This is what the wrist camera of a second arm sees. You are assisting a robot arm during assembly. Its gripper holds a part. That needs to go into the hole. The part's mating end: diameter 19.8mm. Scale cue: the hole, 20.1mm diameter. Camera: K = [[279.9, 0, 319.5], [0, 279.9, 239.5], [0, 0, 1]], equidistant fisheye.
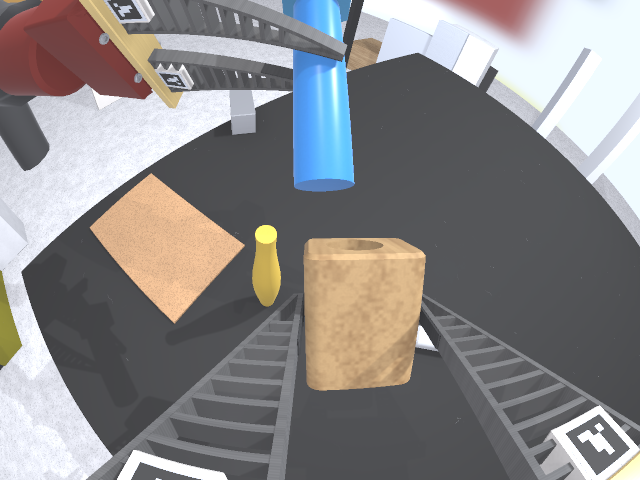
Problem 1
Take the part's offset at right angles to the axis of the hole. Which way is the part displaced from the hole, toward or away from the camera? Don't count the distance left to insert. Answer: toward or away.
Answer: toward
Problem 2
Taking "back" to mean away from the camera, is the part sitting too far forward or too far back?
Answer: too far forward
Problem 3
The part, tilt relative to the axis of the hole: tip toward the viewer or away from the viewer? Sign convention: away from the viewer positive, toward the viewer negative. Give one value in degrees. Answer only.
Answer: -10.3
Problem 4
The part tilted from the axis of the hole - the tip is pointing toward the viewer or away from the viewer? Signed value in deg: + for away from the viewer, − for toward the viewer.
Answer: -10.3
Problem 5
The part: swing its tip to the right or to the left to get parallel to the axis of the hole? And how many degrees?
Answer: Left, 2.6°
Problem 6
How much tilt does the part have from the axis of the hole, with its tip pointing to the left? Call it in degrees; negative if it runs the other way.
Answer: -2.6
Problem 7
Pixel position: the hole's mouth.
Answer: [354, 244]
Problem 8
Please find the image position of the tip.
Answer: [324, 185]
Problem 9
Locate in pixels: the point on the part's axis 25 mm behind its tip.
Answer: [321, 116]
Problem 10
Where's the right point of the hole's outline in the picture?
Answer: [383, 244]
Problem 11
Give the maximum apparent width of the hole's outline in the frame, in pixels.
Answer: 57 px
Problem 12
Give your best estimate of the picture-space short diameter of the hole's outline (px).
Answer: 11 px
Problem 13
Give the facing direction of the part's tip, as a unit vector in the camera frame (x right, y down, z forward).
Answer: [0.04, 1.00, -0.02]
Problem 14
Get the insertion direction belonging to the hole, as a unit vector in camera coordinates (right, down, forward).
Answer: [0.00, 0.99, 0.17]
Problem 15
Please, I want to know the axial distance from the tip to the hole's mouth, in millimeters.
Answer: 20.1 mm
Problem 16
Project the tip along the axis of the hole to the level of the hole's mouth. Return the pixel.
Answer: [324, 246]
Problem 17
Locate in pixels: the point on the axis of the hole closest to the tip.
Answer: [355, 186]
